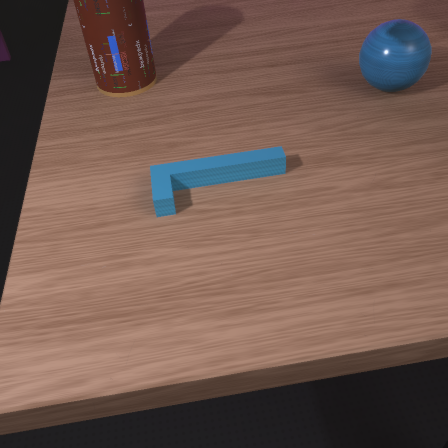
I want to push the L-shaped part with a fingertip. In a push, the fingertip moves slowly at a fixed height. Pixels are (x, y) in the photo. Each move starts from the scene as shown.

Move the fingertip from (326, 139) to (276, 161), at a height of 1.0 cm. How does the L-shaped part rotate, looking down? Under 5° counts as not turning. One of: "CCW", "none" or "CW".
none

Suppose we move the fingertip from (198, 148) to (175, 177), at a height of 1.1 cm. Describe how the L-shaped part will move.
It slides, and turns counterclockwise by about 20° (seen from above).

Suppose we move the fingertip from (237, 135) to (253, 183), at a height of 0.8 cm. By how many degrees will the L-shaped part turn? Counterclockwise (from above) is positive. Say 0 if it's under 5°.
-40

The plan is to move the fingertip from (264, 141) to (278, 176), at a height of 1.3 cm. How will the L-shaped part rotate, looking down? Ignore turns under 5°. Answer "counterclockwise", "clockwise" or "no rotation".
clockwise

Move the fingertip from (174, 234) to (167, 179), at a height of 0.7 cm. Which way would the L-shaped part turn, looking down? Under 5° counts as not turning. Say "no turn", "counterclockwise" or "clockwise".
clockwise

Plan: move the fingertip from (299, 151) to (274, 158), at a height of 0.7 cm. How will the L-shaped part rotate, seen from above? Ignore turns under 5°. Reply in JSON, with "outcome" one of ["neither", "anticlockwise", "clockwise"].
{"outcome": "neither"}
